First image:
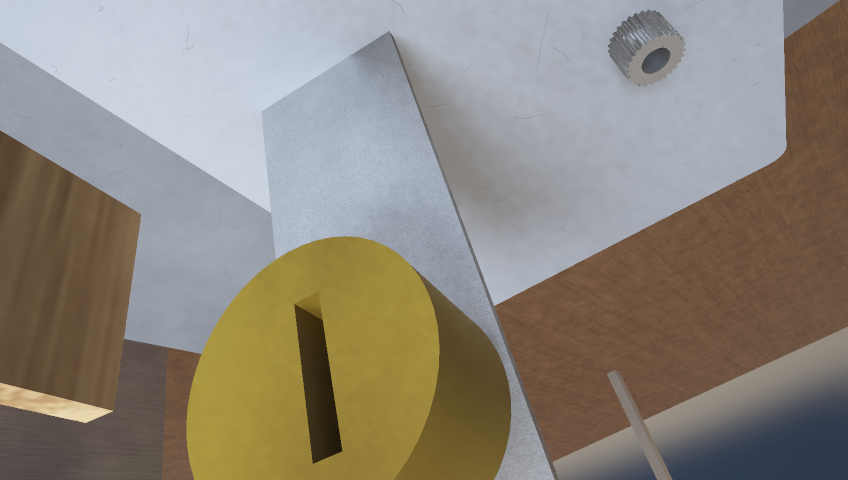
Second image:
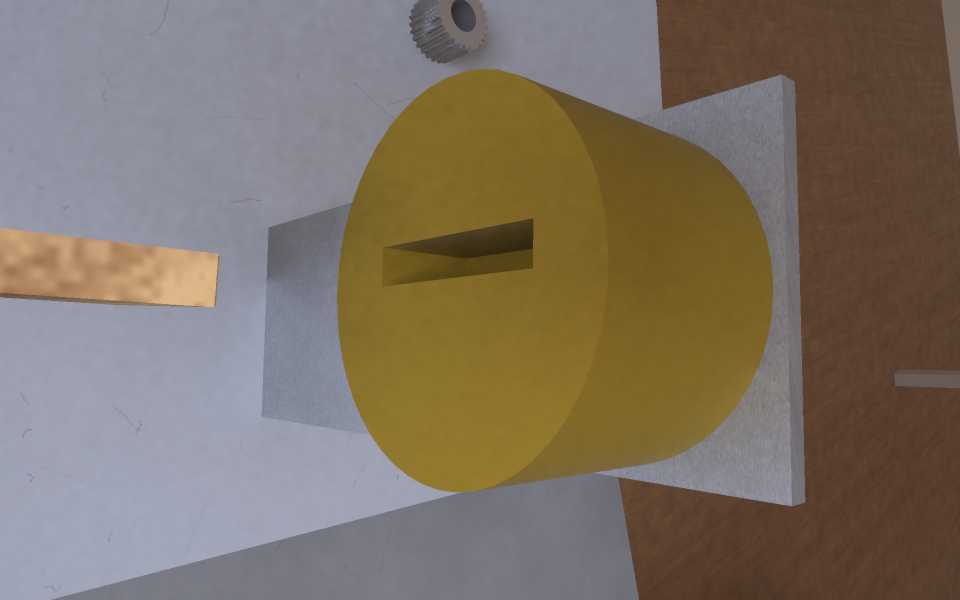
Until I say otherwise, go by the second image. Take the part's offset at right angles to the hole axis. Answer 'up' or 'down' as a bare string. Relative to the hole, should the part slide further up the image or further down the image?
up
